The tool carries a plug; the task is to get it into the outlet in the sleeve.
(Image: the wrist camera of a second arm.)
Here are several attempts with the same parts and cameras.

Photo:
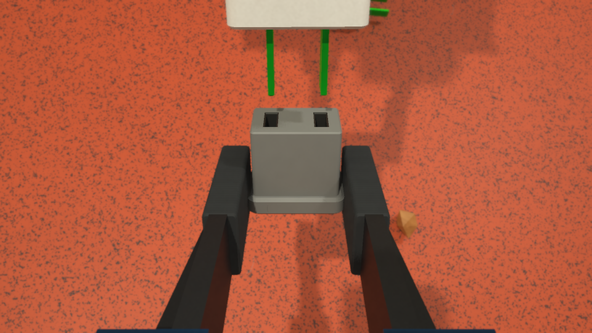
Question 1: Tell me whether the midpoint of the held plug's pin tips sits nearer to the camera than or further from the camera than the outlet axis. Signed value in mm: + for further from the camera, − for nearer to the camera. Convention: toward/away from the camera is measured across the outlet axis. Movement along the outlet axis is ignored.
0
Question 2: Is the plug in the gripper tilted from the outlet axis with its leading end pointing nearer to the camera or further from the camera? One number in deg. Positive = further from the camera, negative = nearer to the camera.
0
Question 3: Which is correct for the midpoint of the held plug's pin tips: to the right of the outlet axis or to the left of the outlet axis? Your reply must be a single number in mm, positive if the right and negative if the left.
0

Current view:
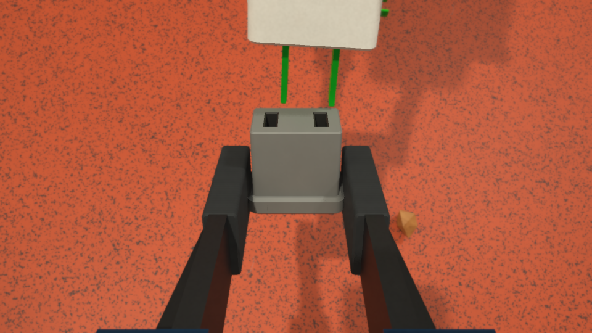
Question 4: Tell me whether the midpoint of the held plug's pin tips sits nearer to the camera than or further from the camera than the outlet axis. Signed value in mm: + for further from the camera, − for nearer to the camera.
9
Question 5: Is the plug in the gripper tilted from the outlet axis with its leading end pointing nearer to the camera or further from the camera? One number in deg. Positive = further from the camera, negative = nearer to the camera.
2
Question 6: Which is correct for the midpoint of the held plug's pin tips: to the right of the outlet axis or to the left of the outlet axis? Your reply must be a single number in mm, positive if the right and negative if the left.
3

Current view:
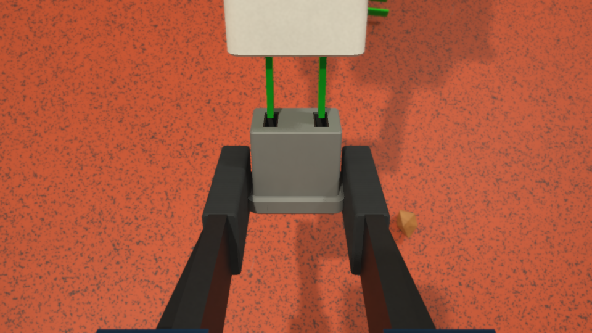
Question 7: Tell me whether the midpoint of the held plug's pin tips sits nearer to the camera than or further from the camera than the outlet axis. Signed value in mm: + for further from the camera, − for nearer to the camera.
0
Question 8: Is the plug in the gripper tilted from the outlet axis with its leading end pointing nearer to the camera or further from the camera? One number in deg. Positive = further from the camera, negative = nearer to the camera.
0
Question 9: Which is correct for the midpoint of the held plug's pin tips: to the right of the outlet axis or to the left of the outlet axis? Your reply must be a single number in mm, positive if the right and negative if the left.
0

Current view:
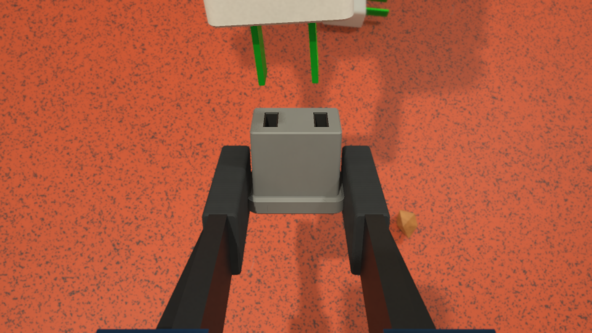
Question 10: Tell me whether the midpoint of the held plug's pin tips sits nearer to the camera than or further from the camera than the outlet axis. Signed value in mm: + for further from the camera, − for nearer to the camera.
-1
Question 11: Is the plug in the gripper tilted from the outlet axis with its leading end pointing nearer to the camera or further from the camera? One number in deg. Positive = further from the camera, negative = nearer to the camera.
9
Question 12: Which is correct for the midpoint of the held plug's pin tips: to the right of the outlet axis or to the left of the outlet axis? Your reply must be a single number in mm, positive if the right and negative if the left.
-2

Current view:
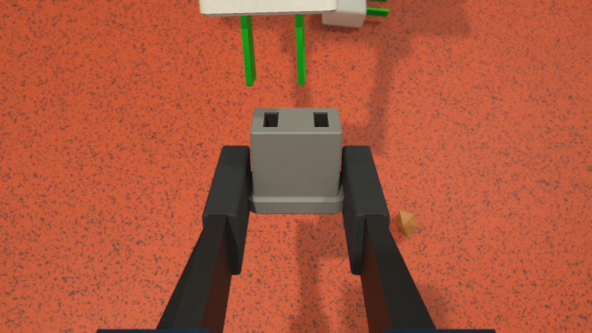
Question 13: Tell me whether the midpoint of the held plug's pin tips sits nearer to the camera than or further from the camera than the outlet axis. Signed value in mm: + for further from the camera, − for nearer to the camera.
2
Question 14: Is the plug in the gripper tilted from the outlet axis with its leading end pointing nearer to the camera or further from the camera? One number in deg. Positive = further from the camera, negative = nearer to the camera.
-5
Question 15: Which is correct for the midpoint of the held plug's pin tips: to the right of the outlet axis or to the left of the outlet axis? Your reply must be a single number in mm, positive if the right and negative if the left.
-5

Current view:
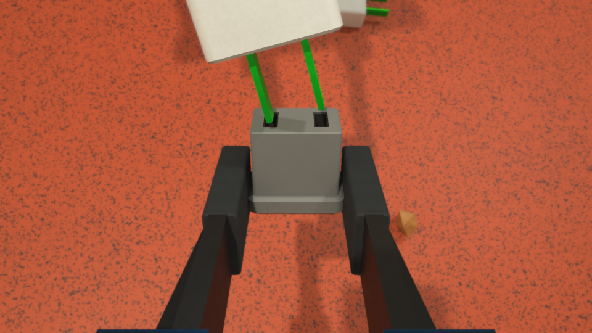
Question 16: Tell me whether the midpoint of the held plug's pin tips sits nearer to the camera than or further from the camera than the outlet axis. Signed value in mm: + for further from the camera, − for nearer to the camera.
-5
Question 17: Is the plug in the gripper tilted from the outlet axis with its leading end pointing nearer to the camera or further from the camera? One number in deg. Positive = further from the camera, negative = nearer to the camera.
-8
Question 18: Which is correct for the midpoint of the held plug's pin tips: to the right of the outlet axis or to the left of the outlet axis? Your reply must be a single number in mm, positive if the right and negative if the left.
0

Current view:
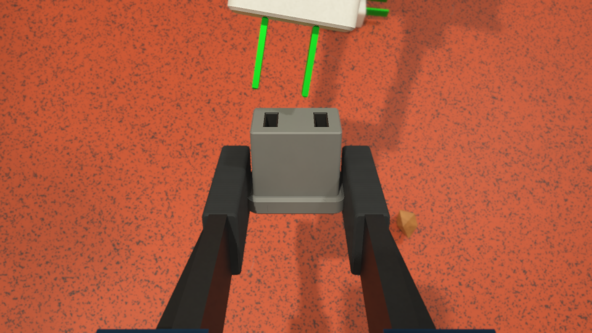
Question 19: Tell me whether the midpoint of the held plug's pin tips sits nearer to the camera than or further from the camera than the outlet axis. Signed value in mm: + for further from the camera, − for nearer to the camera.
5
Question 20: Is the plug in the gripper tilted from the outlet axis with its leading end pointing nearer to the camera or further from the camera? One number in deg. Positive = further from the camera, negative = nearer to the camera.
-18
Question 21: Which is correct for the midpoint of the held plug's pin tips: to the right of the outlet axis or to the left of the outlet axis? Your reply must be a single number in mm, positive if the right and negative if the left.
-4

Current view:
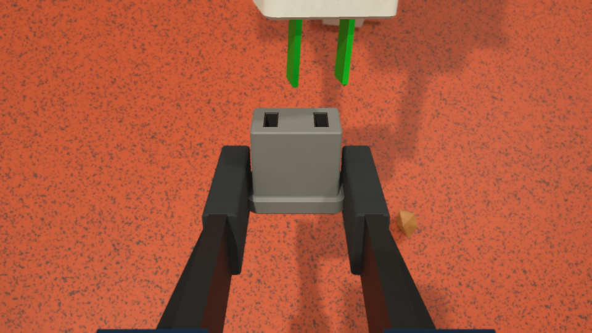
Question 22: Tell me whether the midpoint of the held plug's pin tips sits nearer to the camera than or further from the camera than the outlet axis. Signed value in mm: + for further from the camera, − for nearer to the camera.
2
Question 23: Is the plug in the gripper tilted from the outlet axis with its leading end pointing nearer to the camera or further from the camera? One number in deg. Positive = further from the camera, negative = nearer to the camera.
-1
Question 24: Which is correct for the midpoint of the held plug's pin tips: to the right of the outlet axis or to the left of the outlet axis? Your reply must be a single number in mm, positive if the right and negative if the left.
5
